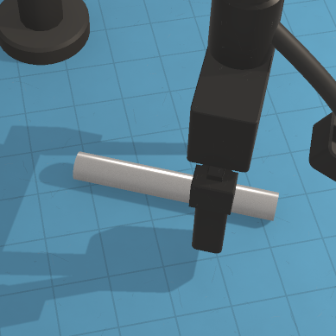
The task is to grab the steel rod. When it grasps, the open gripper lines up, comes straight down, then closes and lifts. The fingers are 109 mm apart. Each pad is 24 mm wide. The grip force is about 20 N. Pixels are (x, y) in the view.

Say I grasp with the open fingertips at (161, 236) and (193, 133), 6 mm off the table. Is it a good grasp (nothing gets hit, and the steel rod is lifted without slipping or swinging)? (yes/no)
no
